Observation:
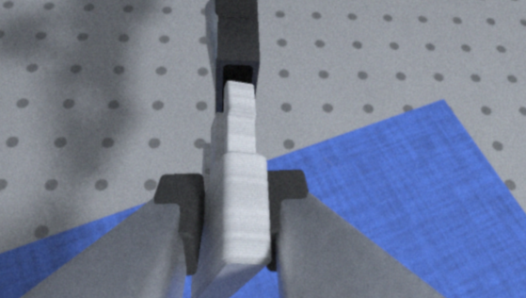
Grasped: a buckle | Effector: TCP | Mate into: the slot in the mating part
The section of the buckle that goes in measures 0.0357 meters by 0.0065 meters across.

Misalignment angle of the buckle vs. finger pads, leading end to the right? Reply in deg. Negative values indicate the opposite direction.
0

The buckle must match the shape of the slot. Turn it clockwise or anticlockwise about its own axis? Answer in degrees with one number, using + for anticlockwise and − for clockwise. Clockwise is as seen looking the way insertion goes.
12

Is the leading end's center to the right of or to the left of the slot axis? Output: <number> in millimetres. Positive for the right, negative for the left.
-2.7

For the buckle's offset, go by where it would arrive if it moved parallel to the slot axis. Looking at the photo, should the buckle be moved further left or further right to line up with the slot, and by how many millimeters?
Further right, 2.7 mm

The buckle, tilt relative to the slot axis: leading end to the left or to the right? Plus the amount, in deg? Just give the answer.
0°

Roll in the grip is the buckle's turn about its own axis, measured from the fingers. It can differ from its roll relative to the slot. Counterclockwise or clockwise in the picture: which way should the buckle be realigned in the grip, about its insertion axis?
counterclockwise

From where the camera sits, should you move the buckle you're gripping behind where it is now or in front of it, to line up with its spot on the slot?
Behind

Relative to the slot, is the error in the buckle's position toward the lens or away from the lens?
Toward the lens

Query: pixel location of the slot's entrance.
[235, 107]

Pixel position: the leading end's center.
[225, 120]

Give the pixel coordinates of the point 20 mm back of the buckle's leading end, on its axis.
[225, 188]

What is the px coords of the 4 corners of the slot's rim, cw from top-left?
[222, 64], [253, 65], [244, 141], [221, 140]

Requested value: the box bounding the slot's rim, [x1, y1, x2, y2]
[221, 64, 253, 141]

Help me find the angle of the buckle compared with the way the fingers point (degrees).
33

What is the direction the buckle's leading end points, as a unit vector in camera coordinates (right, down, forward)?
[-0.04, -0.87, 0.49]

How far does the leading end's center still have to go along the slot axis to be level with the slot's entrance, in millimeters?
8.6 mm

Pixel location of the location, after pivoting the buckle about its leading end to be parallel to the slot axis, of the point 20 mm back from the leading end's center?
[225, 188]

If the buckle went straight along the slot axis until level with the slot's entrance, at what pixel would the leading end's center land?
[225, 94]
